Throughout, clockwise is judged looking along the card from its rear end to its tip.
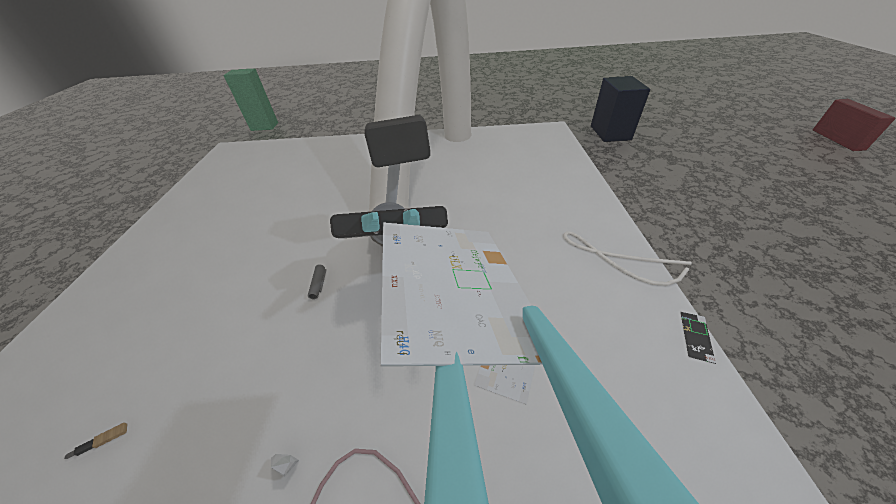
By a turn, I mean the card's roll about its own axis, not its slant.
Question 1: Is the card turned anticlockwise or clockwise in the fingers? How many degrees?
15 degrees clockwise
